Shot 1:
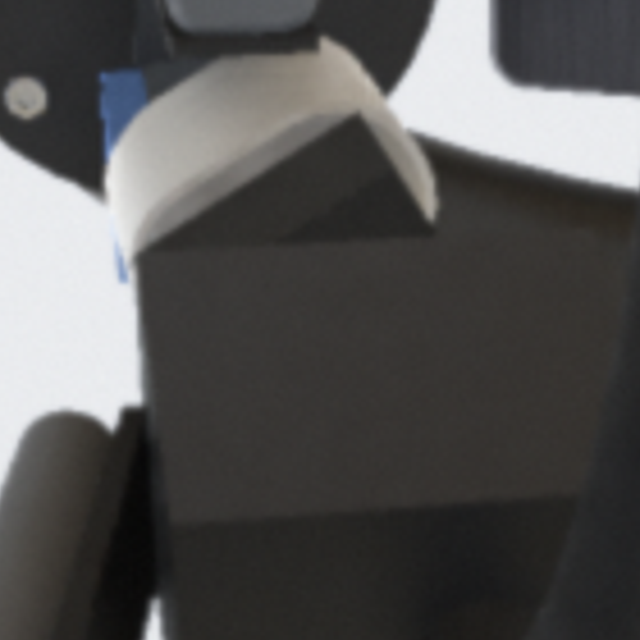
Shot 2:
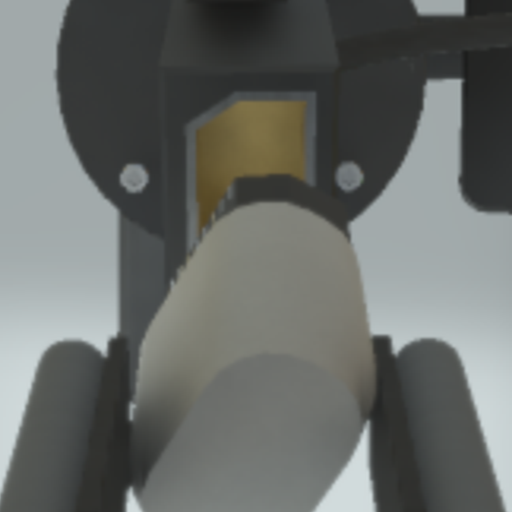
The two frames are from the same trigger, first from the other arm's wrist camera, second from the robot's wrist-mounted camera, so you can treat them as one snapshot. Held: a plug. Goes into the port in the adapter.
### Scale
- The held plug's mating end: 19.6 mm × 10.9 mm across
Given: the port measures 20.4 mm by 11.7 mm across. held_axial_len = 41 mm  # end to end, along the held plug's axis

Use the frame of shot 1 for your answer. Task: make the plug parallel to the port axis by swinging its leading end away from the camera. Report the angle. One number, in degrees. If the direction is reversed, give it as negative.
-1.0

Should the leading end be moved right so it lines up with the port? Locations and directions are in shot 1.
Yes

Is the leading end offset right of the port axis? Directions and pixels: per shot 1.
No

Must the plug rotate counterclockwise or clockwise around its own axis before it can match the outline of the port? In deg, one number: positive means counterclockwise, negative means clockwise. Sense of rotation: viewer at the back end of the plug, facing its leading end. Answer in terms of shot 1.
30.3

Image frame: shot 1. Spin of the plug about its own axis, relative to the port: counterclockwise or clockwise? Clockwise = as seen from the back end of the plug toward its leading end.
Clockwise

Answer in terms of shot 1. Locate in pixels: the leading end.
(316, 304)

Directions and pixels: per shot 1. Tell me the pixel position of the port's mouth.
(374, 372)

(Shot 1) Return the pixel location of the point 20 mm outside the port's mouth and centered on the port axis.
(335, 266)

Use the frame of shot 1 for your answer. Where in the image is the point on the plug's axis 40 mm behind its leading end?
(237, 137)

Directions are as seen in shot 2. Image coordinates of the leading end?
(248, 256)

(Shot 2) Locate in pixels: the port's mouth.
(250, 193)

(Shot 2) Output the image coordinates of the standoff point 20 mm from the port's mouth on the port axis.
(251, 260)

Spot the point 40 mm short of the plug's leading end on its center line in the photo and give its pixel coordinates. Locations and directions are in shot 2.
(250, 462)

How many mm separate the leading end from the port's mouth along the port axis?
13 mm

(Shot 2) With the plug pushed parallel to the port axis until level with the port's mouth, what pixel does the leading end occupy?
(248, 212)

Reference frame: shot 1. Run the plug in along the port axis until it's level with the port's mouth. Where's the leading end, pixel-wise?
(341, 378)

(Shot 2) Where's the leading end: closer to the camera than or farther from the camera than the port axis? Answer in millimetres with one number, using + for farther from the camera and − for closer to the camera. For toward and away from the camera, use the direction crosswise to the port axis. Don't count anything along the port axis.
2
